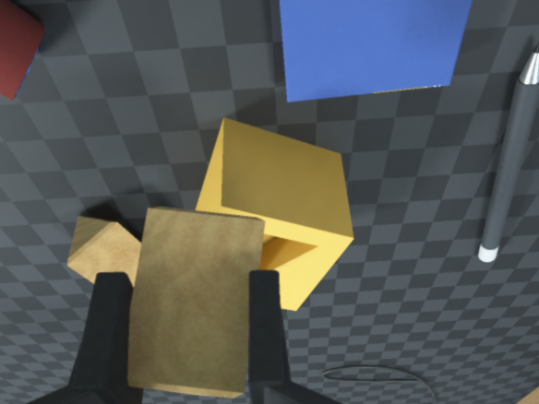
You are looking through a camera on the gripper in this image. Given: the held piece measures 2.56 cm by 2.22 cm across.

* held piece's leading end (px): (212, 223)
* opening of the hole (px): (274, 254)
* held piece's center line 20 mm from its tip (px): (200, 306)
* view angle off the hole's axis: 52°
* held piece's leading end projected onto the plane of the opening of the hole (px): (214, 162)
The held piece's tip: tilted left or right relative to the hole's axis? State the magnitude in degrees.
8° right
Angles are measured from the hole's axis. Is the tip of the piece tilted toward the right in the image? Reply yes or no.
yes
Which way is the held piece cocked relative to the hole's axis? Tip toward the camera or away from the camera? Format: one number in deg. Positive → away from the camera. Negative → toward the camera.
-19
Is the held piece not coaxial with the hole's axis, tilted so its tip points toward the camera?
yes
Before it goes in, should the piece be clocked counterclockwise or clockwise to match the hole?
clockwise
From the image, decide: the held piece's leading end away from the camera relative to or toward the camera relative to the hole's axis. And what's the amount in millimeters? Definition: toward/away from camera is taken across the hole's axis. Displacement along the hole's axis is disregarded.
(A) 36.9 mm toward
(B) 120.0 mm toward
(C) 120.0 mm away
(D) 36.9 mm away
A
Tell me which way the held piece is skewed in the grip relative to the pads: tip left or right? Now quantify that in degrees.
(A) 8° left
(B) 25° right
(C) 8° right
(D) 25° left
C
